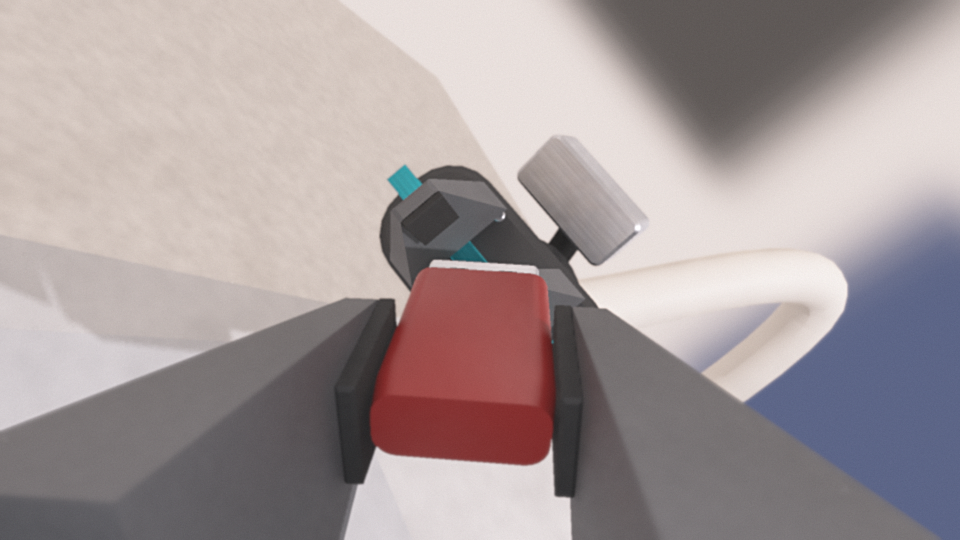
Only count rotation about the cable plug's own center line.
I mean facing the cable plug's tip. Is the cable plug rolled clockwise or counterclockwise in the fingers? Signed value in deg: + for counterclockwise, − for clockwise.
2.0
